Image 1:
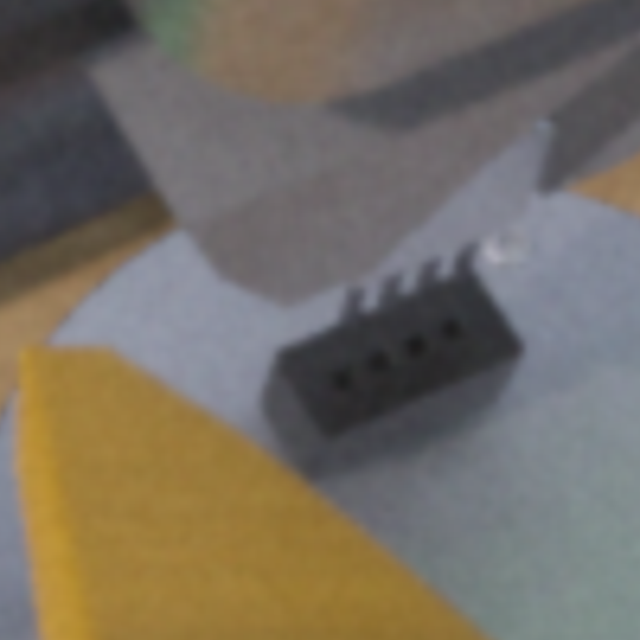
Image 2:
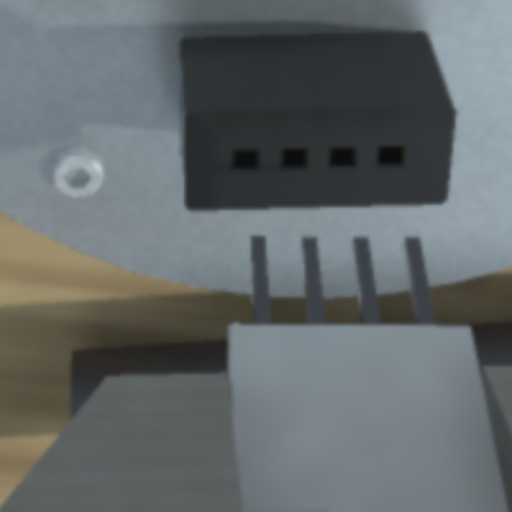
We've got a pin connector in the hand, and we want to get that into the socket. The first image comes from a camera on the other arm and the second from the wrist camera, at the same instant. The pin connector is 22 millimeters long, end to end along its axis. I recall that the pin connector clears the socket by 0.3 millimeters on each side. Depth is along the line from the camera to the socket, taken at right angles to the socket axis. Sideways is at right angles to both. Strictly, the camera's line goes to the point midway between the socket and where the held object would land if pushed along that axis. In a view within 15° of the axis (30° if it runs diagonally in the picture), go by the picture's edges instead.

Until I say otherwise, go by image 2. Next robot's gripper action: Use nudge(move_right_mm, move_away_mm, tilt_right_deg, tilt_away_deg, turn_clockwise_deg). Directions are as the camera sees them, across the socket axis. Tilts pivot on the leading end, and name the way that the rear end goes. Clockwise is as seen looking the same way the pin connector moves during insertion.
nudge(0.1, -1.5, 4, -6, 0)
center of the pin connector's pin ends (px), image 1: (404, 299)
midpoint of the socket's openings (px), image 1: (399, 351)
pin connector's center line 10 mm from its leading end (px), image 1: (424, 228)
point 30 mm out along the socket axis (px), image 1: (476, 175)
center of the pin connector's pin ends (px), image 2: (334, 241)
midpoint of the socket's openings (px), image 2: (318, 159)
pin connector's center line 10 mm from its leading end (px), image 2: (348, 360)
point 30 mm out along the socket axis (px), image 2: (388, 497)
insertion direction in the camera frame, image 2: [-0.02, -0.46, 0.89]
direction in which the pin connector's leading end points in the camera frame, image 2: [0.02, -0.56, 0.83]
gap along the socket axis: 7 mm
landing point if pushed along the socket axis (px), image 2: (321, 175)
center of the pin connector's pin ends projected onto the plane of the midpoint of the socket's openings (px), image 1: (387, 337)
